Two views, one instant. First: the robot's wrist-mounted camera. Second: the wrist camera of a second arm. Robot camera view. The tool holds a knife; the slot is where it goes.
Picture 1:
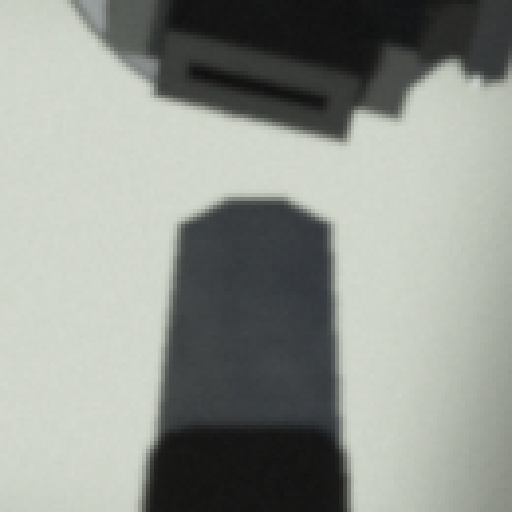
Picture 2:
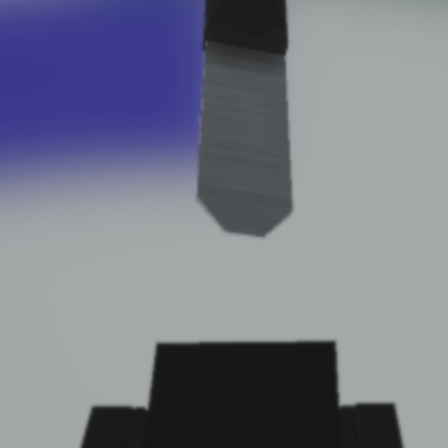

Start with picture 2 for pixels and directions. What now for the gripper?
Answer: Roll the knife 14 deg clockwise, as seen from its back end. Shift the knife 0.1 cm right and 0.2 cm to the near side. Then slide it straight in.

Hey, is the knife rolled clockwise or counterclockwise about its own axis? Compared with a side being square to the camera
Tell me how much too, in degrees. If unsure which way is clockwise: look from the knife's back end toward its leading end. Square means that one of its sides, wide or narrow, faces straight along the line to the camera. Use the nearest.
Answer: 11 deg counterclockwise
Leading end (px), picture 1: [256, 198]
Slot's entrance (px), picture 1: [257, 86]
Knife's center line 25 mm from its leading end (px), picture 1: [253, 296]
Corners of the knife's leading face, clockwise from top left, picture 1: [228, 196], [283, 196], [283, 201], [228, 201]
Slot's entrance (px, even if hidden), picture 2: [247, 361]
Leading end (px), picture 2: [244, 235]
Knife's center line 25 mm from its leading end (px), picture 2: [245, 147]
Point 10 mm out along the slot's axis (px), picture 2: [249, 311]
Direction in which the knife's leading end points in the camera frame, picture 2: [0.04, 0.70, -0.72]
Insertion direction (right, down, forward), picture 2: [0.02, 0.70, -0.72]
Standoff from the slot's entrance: 3.0 cm
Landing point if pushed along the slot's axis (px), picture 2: [238, 370]
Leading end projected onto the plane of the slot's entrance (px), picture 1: [265, 105]
